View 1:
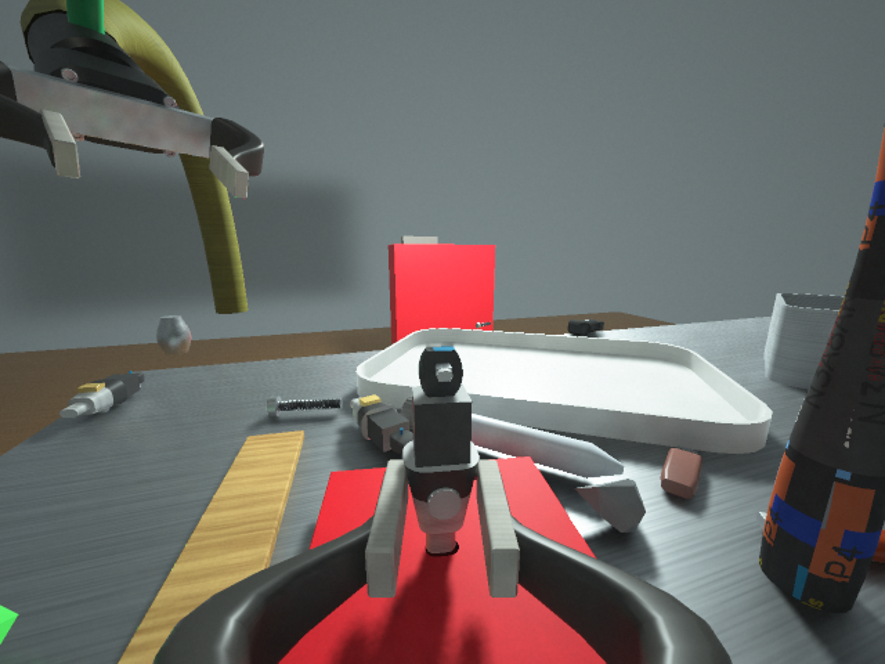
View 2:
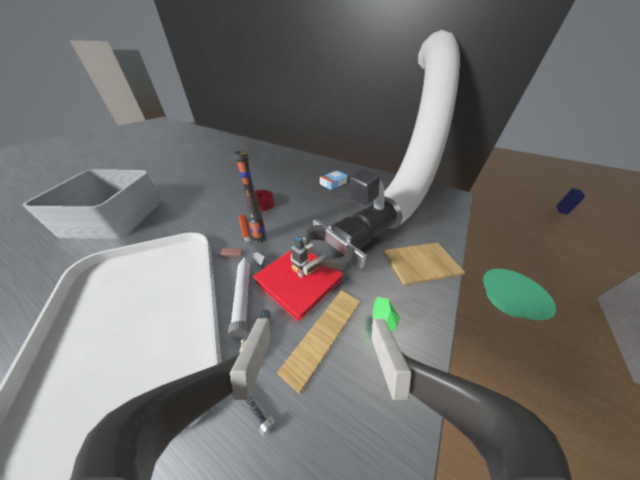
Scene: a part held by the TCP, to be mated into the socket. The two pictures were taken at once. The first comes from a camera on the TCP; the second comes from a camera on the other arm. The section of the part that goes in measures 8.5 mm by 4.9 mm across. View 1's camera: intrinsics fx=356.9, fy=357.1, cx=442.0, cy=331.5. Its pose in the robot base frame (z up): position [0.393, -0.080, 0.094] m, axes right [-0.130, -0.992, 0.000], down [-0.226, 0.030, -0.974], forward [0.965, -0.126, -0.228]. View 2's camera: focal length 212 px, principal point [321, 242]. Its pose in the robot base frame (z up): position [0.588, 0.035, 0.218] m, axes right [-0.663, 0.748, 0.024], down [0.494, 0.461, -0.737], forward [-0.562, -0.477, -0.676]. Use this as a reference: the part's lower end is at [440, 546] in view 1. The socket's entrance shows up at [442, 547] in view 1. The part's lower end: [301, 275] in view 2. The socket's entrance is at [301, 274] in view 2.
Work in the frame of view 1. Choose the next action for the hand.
It's lined up and straight, so guide it straight in.
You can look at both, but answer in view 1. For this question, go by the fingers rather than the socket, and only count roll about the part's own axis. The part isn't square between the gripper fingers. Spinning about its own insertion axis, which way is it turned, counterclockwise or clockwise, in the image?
counterclockwise
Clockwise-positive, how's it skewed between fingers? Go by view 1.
-7°
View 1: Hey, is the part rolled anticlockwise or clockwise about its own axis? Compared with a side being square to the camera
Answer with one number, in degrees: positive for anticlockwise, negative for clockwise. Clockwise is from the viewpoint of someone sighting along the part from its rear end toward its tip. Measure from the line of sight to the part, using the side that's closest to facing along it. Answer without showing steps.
7
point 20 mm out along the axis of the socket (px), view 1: [442, 485]
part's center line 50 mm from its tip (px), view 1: [440, 379]
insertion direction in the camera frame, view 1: [0.00, 0.97, 0.23]
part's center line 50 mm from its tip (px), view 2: [299, 245]
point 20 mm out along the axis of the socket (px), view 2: [300, 264]
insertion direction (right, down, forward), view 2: [-0.02, 0.74, 0.68]
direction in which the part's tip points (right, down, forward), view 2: [-0.02, 0.74, 0.68]
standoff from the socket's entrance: 0.2 mm
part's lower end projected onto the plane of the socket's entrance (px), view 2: [301, 275]
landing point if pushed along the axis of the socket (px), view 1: [440, 546]
